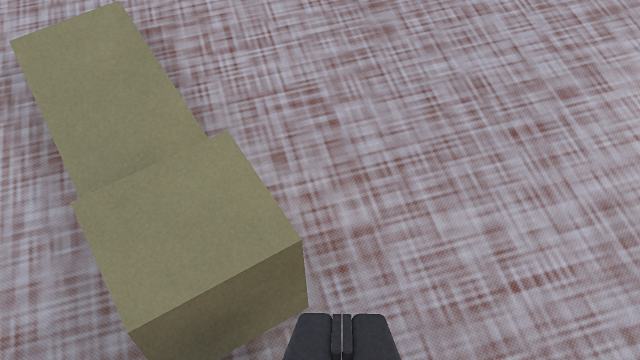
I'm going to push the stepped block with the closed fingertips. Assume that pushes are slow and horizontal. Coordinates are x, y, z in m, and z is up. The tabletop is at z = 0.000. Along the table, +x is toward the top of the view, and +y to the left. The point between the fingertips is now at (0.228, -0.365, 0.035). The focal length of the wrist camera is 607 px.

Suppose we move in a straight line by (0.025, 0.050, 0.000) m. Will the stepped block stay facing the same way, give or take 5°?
No.

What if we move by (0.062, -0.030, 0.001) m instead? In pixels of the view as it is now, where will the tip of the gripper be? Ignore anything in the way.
(433, 158)
